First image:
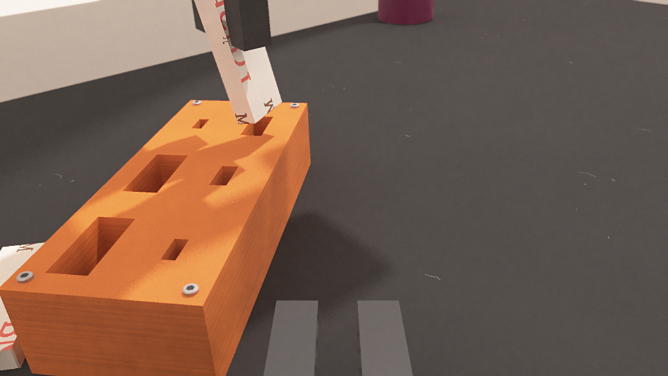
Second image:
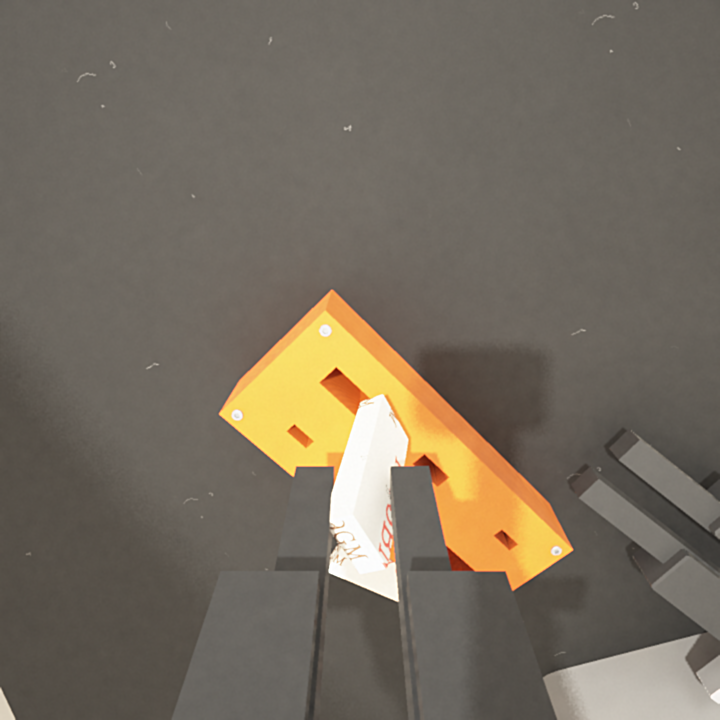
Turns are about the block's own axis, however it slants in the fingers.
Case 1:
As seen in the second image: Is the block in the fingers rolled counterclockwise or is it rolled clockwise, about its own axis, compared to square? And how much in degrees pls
28° counterclockwise
